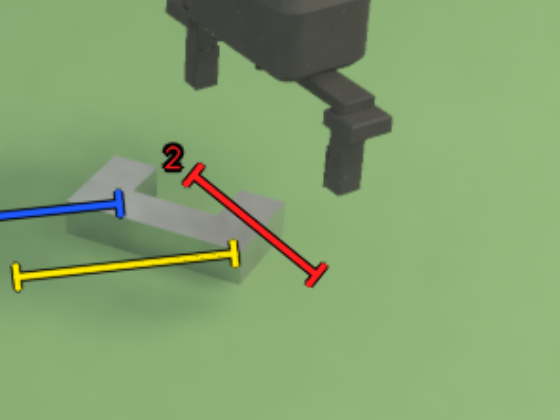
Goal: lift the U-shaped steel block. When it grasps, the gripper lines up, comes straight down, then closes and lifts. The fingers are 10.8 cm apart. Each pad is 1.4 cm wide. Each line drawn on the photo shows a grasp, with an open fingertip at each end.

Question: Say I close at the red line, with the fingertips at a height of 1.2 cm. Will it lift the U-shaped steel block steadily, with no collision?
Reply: No.
